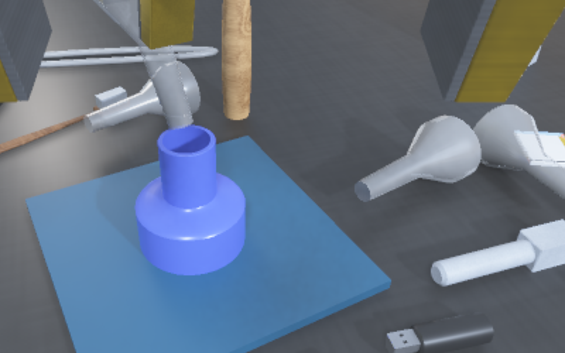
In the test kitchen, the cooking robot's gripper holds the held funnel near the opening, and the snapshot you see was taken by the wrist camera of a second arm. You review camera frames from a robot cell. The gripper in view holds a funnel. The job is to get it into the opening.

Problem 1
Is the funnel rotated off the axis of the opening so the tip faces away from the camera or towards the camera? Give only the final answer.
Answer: Towards

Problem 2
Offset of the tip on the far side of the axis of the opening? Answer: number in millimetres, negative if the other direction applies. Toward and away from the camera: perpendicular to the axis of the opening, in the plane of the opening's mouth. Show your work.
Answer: Tip at [181, 124], opening at [186, 139]
Gap along the axis ≈ 2.1 mm
Pushed straight in, it lands at [181, 128]
Its miss has a component of 11.8 px away from the camera
Scale that way ≈ 1.14 px/mm
Offset = 11.8 / 1.14 = 10.4 mm
Final answer: +10.4

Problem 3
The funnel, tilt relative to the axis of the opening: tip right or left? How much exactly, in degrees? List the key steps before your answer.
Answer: Tip at [181, 124]
30 mm back along its center line: [161, 64]
If it were straight, that would be at [177, 67]
The difference has a component of 15.9 px left
At about 2.23 px/mm, that's 15.9 / 2.23 = 7.1 mm
Its rear end leans asin(7.1 / 30) = 14° that way, so its tip points right
Final answer: 14° right

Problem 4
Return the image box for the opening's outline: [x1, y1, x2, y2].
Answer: [162, 126, 210, 153]

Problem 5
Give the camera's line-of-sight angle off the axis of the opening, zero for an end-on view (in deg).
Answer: 57

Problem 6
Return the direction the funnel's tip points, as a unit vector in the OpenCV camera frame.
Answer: [0.26, 0.88, 0.39]

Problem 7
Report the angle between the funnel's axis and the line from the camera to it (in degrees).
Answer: 73

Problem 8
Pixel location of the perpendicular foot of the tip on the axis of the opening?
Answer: [186, 135]
